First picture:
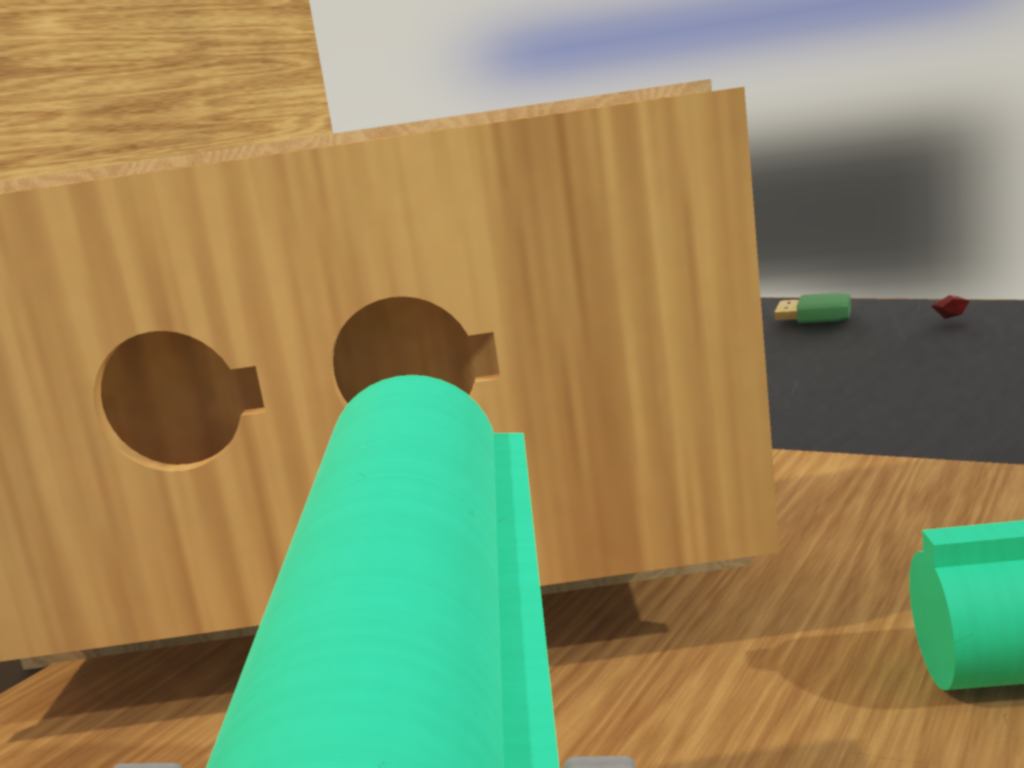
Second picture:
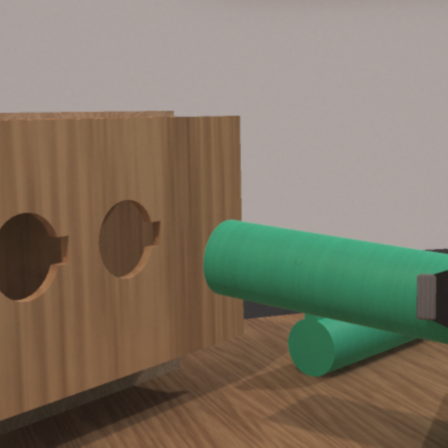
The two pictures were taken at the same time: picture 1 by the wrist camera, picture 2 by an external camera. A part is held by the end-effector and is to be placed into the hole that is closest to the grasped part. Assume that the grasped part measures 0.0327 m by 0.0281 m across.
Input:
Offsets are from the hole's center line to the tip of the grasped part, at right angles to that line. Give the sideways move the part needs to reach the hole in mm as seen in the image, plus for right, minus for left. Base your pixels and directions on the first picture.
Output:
-5.2 mm
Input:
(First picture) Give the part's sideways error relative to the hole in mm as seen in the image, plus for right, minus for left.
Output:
+5.2 mm
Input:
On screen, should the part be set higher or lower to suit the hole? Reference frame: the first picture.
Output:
higher
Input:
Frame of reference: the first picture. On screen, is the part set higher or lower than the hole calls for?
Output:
lower
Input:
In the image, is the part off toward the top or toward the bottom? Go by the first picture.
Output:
Bottom
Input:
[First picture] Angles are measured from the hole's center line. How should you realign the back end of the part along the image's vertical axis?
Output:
Tilt it up
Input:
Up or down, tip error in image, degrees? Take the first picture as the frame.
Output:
Up 4.3°
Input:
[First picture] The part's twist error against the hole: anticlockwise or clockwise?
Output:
The twist error is clockwise.
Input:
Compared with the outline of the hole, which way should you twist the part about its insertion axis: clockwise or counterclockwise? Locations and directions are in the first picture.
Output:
Twist it counterclockwise.
